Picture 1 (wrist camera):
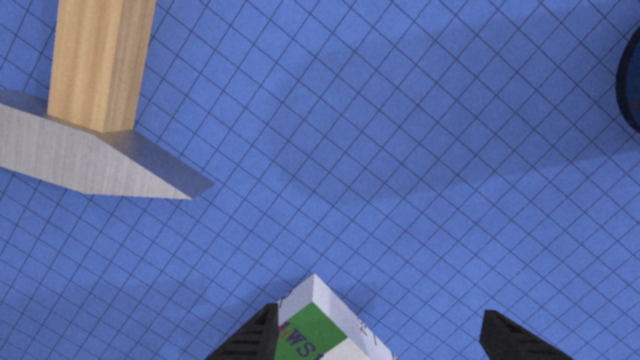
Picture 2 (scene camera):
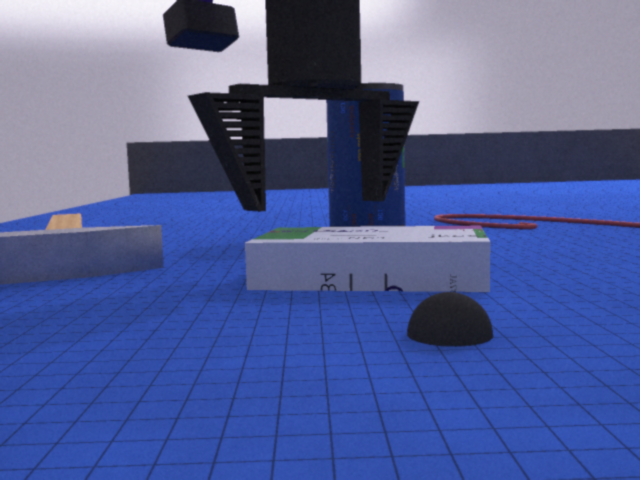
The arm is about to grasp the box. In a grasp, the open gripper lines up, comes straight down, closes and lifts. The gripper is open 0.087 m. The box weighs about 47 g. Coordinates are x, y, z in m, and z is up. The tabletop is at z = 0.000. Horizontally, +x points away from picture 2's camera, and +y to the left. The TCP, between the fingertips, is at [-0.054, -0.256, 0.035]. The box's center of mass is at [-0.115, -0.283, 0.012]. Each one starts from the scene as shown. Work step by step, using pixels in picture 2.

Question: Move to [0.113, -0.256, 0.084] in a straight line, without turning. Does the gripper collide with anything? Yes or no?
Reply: Path of the gripper's tip: [318, 205] to [317, 133]
Height above the table: 0.035 m to 0.084 m
After 0.090 m, a finger hits the can at [384, 82].
Answer: Yes

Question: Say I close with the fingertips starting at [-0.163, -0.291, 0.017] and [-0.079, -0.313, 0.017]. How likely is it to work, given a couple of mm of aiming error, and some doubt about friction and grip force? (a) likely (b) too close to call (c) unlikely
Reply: Open fingertips: [395, 259] and [416, 236]
Their height above the table: 0.017 m
Way in: clear.
The fingers overlap it by 0.007 m from their tips.
Width at the pads: 0.069 m
Once gripped, the pads press on it head-on.
Weight: about 47 g
Center of mass: [371, 255], 0.019 m horizontally from the middle of where it's gripped
The pads can hold that.
Answer: a

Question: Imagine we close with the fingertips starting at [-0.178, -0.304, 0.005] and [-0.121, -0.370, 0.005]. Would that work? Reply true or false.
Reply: Open fingertips: [430, 291] and [538, 265]
Their height above the table: 0.005 m
Way in: clear.
The fingers overlap it by 0.019 m from their tips.
They meet a corner or a slope.
That's too steep for friction to hold.
Answer: false

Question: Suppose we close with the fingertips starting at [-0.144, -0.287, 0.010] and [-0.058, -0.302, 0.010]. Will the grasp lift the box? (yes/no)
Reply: Open fingertips: [383, 267] and [395, 243]
Their height above the table: 0.010 m
Way in: a finger hits the box at [365, 241].
Answer: no

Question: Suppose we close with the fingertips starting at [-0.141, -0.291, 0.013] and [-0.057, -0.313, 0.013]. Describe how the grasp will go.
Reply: Open fingertips: [391, 261] and [412, 238]
Their height above the table: 0.013 m
Way in: a finger hits the box at [374, 239].
Answer: A finger hits the box on the way in.
